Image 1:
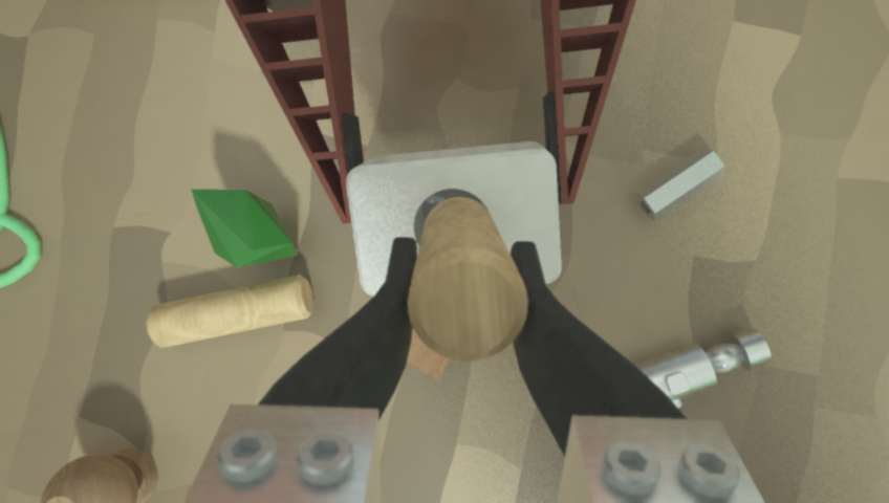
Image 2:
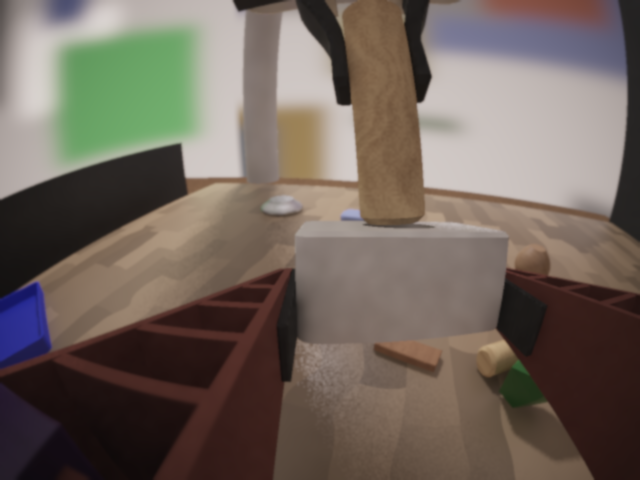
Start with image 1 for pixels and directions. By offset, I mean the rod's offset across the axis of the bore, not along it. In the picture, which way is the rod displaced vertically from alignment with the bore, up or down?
Down
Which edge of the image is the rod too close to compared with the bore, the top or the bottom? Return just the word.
bottom
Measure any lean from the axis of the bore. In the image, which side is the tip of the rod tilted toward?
Left
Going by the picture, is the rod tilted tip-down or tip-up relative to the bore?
tip-down
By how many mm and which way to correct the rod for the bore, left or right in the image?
1.8 mm left
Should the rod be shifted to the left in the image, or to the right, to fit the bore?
It should be shifted to the left.
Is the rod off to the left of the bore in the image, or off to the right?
It's off to the right.
